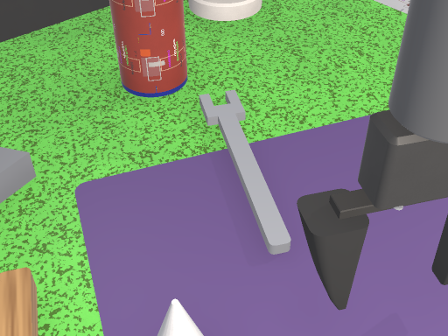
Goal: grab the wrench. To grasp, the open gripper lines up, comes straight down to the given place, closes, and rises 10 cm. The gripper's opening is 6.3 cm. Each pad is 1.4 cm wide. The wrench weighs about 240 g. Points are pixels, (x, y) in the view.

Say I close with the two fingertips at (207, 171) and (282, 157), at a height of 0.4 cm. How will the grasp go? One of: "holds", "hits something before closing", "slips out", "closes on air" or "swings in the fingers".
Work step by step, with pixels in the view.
Way in: clear.
The fingers overlap it by 0.5 cm from their tips.
Width at the pads: 1.5 cm
Once gripped, the pads press on it head-on.
Weight: about 240 g
Center of mass: (241, 153), 1.4 cm horizontally from the middle of where it's gripped
The pads can hold that.
Answer: holds
